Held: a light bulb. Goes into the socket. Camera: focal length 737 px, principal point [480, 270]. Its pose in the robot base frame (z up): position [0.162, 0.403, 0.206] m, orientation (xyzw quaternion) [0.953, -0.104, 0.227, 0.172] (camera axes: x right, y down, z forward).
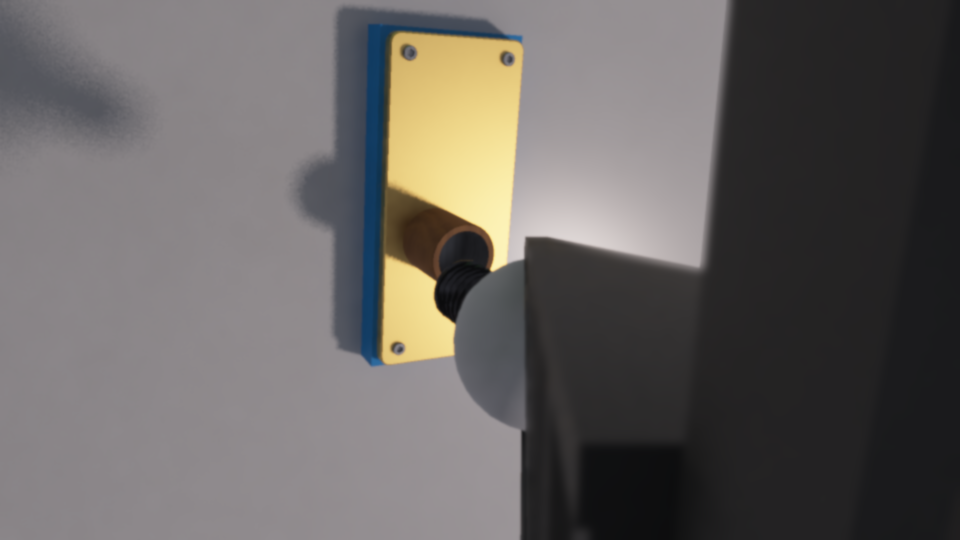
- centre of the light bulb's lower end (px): [461, 289]
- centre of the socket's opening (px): [464, 258]
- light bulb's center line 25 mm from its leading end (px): [520, 330]
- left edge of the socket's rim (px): [438, 262]
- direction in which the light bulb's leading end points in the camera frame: [-0.46, -0.28, 0.84]
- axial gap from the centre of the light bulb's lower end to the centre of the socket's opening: 38.2 mm
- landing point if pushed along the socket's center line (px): [395, 244]
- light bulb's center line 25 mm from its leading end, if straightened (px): [521, 329]

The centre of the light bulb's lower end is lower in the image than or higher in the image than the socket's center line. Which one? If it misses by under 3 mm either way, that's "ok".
higher

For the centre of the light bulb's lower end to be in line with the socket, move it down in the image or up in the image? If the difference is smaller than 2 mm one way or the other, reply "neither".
down

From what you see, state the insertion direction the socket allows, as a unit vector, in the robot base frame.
[0.00, 0.00, -1.00]

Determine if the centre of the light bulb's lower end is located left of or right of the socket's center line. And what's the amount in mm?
left, 19.9 mm

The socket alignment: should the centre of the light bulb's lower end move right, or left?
right

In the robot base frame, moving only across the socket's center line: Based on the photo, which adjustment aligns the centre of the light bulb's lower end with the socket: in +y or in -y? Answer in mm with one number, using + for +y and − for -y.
-9.3

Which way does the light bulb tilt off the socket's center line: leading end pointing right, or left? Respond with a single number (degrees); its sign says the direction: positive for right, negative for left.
1

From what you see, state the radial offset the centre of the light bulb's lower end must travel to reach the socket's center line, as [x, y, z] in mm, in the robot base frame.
[18.8, -9.3, 0.0]
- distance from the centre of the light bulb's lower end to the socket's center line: 21.0 mm
